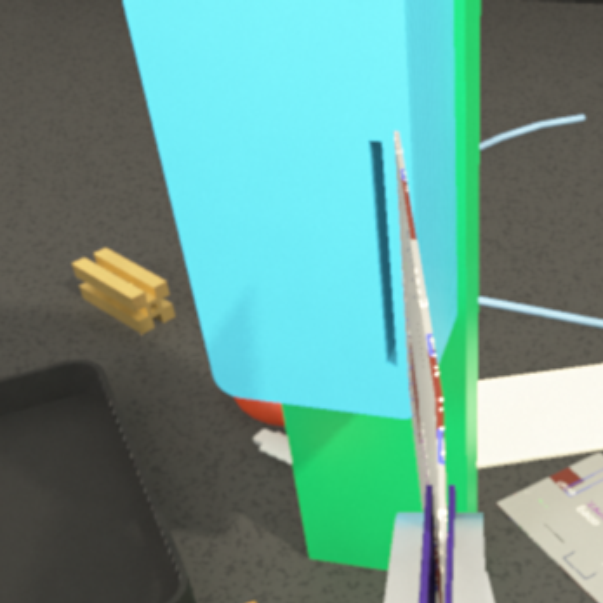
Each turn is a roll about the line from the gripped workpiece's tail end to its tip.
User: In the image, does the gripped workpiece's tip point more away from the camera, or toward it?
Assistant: Away
